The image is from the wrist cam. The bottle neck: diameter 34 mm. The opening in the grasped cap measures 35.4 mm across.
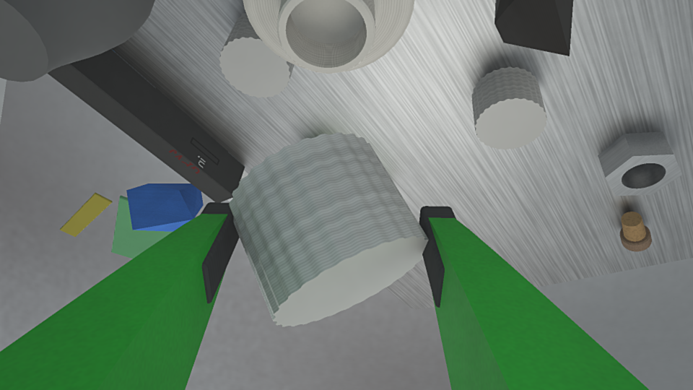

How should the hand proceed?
Swing the grasped cap's rear end 28 degrees left and 6 degrees towards the camera, pivoting on its leading end. Shift the grasped cap 2.7 mm right. Then slide it straight on.
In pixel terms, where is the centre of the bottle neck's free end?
[326, 34]
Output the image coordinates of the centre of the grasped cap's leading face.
[304, 185]
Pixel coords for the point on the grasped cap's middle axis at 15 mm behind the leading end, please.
[329, 235]
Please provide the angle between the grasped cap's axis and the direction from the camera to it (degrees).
62
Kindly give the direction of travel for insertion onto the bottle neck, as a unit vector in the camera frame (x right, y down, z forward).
[0.01, -0.79, 0.61]
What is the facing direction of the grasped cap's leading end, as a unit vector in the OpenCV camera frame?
[-0.44, -0.80, 0.42]
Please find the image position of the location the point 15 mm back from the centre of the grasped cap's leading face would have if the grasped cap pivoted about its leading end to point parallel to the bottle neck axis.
[300, 236]
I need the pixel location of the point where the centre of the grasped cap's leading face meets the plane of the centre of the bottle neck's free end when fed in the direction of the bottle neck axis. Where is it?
[318, 34]
